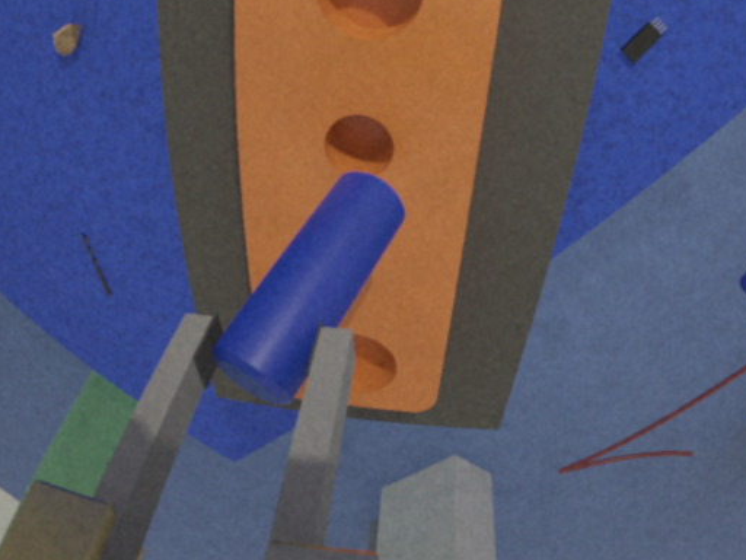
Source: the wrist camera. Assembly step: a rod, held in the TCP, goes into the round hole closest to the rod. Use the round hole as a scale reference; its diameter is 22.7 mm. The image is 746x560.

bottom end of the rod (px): (373, 196)
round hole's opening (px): (358, 147)
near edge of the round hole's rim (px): (367, 116)
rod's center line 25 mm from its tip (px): (329, 261)
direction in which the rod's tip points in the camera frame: [0.40, -0.66, 0.63]
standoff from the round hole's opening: 22.2 mm
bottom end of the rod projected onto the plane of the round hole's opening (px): (382, 162)

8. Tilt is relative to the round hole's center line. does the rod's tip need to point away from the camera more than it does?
yes

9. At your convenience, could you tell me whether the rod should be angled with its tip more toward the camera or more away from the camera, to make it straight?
Away

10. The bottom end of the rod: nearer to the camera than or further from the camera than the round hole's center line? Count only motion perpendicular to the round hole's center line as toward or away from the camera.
further

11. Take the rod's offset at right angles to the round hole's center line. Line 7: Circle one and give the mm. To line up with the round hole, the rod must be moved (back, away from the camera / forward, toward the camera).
Forward, toward the camera, 2.7 mm

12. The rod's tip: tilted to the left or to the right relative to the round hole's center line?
right

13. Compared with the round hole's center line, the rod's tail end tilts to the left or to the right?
left
